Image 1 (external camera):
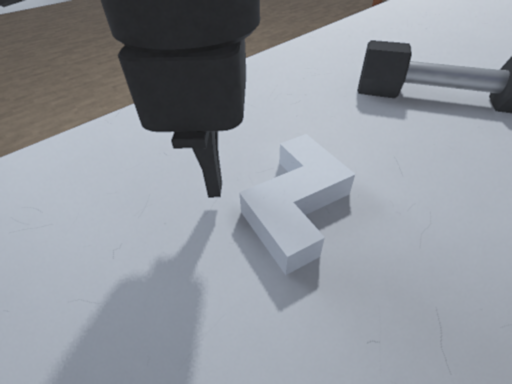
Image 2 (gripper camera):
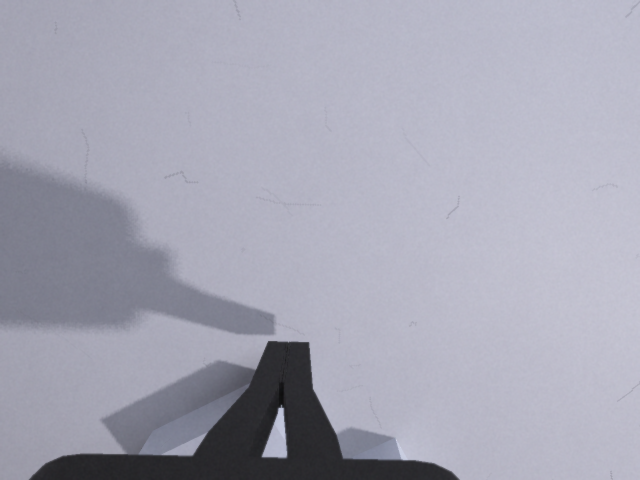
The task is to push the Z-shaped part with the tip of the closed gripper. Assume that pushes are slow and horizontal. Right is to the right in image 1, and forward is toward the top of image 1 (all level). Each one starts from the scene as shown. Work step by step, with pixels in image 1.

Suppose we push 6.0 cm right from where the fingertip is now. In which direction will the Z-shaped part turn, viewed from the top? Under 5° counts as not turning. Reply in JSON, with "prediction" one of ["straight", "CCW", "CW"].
Center of mass: [297, 193]
Path: [215, 190] to [291, 189]
The line of the push goes through the center of mass.
The fingertip meets that side 60° from head-on, so it slides along it, and the force ends up right of the center of mass.
That turns it counterclockwise.
Answer: {"prediction": "CCW"}

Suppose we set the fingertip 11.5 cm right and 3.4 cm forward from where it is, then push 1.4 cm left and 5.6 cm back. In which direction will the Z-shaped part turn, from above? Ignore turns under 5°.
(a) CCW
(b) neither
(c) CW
Center of mass: [297, 193]
Path: [353, 160] to [352, 208]
Looking along the push, its line passes 4.1 cm left of the center of mass.
Pushing on the left turns it clockwise.
Answer: c

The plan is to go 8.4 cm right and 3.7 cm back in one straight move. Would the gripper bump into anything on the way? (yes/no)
Path of the gripper's tip: [215, 190] to [331, 226]
Height above the table: 1.5 cm to 1.5 cm
After 1.6 cm, a finger hits the Z-shaped part at [239, 192].
Answer: yes

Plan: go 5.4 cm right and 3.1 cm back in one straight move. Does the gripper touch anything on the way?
Path of the gripper's tip: [215, 190] to [287, 219]
Height above the table: 1.5 cm to 1.5 cm
After 1.8 cm, a finger hits the Z-shaped part at [240, 198].
Answer: Yes.

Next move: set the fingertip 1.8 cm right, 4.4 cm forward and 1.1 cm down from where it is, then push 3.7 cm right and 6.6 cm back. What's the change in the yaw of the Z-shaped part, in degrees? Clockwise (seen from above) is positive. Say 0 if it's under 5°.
Center of mass: [297, 193]
Path: [240, 164] to [286, 219]
Looking along the push, its line passes 1.9 cm right of the center of mass.
Pushing on the right turns it counterclockwise.
Answer: -35
